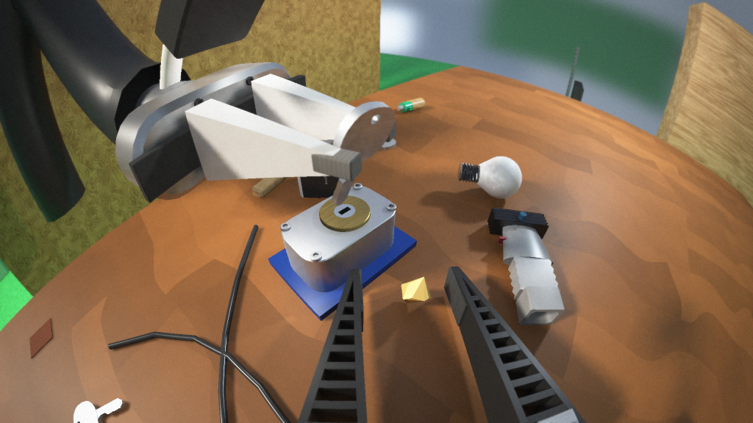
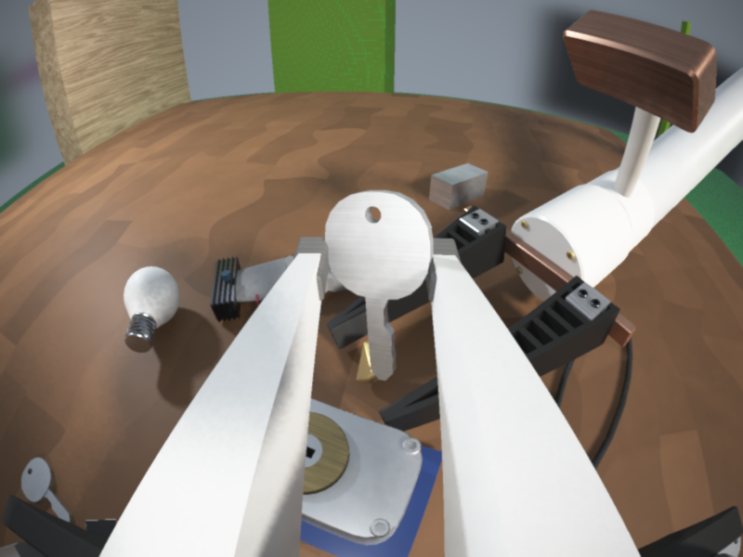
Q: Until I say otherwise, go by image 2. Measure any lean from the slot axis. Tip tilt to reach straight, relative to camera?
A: 21° away from the camera.
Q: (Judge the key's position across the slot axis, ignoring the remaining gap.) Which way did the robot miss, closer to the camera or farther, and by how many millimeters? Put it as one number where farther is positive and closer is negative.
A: +6.7 mm
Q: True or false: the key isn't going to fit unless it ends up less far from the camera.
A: True
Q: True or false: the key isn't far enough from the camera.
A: False
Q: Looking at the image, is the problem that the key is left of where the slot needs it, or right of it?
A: It's right of it.
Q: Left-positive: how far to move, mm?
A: 28.4 mm
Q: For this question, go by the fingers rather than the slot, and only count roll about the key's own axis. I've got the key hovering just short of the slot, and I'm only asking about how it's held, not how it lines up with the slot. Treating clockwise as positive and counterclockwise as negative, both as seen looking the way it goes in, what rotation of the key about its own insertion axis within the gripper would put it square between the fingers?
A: -20°
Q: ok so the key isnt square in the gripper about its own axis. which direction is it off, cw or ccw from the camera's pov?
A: cw
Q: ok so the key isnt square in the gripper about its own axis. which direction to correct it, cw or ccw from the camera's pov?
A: ccw
